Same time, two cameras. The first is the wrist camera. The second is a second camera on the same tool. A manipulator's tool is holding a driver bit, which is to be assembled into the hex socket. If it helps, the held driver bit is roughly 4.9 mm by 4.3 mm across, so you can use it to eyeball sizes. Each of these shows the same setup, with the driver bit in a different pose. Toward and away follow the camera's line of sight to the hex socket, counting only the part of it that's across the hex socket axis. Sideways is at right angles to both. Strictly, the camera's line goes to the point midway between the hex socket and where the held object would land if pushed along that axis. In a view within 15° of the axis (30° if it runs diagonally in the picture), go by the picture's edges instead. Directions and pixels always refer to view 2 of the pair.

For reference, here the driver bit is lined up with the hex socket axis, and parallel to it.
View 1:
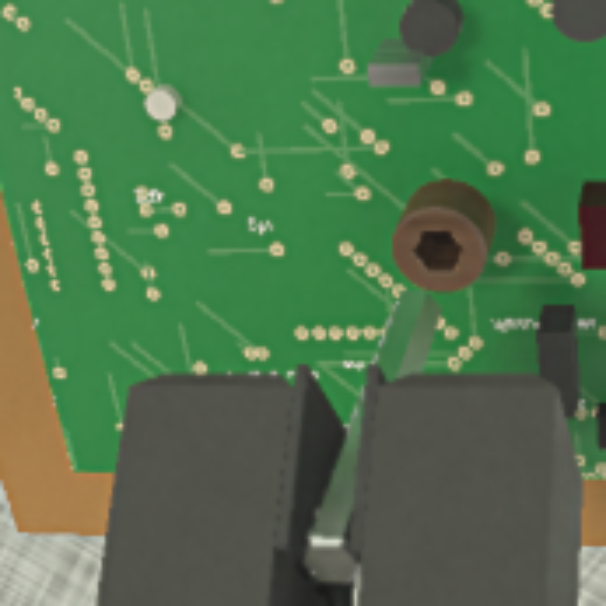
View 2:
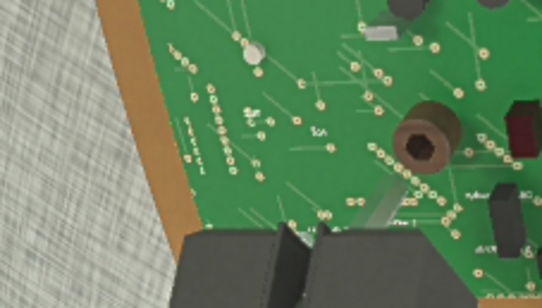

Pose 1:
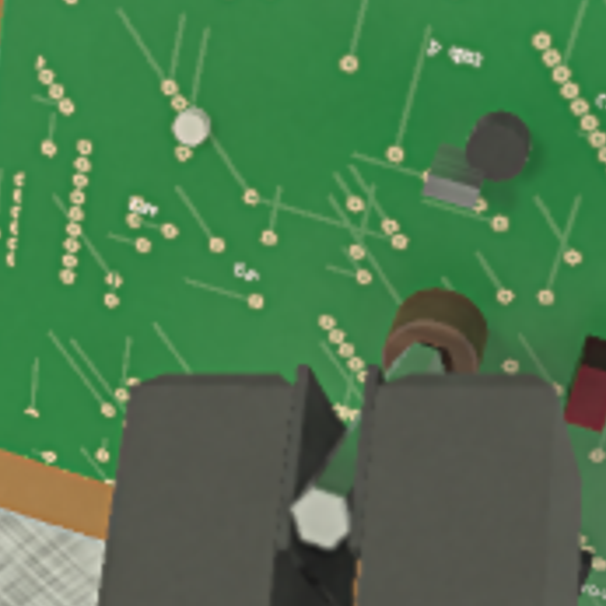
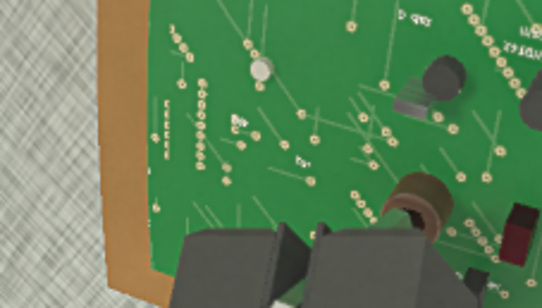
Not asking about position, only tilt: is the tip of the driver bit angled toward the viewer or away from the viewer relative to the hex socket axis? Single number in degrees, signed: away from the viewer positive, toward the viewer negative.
12

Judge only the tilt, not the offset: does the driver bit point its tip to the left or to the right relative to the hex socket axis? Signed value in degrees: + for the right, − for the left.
9

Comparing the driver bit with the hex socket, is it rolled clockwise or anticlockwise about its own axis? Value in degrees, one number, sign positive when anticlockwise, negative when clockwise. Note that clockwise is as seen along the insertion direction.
0

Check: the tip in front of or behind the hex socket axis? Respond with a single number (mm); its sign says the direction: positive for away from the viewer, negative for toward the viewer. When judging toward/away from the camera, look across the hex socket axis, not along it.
-2
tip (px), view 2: (398, 222)
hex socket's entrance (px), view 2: (409, 222)
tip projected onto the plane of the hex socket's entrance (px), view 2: (407, 208)
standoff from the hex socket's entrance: 4 mm
